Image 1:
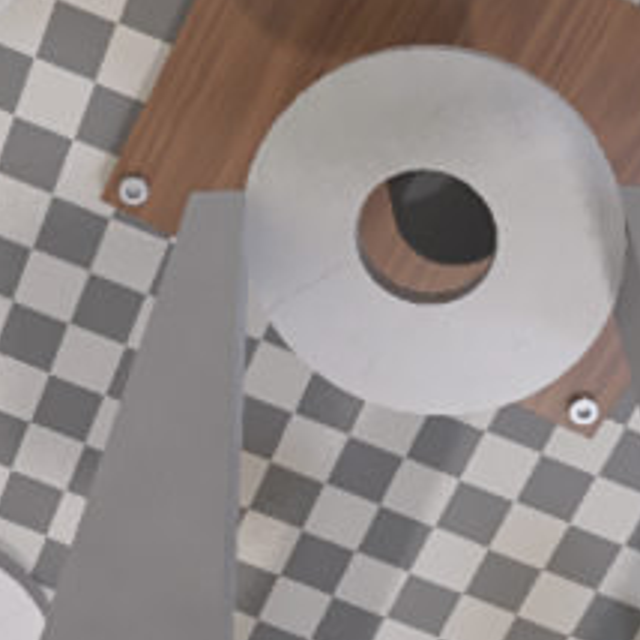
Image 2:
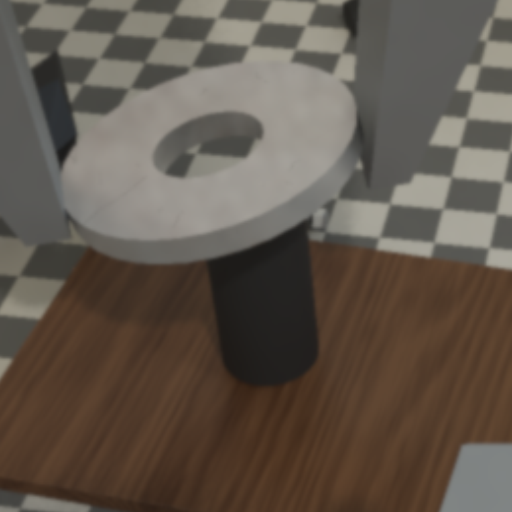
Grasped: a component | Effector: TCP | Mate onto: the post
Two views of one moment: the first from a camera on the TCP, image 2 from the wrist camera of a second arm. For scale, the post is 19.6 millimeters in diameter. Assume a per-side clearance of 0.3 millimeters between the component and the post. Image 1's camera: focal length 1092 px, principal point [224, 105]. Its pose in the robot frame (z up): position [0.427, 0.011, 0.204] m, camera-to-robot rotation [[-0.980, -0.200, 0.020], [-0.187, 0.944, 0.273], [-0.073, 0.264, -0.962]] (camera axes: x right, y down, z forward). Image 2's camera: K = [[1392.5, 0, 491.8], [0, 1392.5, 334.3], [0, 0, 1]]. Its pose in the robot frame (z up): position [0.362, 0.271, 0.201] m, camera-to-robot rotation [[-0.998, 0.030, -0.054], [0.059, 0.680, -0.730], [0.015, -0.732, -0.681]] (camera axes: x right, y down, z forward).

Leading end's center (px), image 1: [428, 226]
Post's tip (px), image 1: [458, 210]
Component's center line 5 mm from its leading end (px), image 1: [425, 237]
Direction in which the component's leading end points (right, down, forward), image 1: [0.25, -0.19, 0.95]
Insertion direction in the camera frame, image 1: [0.07, -0.26, 0.96]
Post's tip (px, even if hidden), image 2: [250, 194]
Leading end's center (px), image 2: [217, 168]
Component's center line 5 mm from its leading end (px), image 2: [208, 145]
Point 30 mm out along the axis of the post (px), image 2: [232, 52]
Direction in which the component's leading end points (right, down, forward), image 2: [0.18, 0.73, 0.65]
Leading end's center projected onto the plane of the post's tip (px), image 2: [221, 199]
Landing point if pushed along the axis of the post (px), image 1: [423, 210]
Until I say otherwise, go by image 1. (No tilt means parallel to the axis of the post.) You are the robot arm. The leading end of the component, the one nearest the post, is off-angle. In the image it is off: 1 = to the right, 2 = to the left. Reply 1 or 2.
1
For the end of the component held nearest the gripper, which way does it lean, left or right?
left
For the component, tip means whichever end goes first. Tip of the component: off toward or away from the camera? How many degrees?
Away, 7°
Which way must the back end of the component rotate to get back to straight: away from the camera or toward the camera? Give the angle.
Away from the camera, 7°
